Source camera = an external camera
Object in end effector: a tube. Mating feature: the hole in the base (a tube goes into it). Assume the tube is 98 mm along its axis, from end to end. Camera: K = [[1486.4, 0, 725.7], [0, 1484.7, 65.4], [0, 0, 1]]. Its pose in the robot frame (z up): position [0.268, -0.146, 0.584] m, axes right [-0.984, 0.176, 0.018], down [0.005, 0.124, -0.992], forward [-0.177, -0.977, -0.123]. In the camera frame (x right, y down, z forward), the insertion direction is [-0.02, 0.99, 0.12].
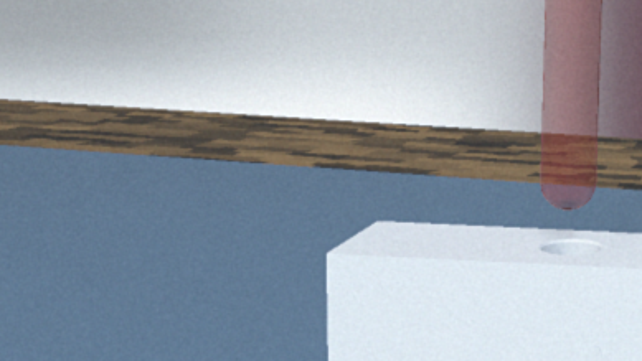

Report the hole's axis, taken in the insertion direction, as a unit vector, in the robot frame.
[0.00, 0.00, -1.00]
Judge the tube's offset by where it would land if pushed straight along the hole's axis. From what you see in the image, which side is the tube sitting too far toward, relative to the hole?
The left
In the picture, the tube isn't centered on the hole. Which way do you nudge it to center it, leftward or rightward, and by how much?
Rightward, 1 mm
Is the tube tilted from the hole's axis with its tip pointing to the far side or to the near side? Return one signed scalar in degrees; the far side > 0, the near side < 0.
1
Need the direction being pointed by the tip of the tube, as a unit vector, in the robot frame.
[0.02, -0.01, -1.00]
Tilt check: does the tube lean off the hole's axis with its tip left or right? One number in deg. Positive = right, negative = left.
-1
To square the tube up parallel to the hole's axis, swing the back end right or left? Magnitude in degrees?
left, 1°
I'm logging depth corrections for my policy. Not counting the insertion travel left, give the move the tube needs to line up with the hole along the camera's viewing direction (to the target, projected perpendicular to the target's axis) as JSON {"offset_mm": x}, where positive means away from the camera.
{"offset_mm": -4}
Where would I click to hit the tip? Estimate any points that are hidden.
(567, 209)
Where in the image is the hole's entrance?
(571, 246)
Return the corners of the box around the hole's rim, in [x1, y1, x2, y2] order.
[541, 239, 601, 254]
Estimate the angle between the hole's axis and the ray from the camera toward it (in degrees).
76°
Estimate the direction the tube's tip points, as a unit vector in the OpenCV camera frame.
[-0.04, 0.99, 0.13]
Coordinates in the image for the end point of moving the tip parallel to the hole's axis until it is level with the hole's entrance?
(567, 241)
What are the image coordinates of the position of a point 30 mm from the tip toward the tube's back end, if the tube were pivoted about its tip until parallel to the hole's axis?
(568, 22)
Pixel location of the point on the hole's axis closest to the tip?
(571, 214)
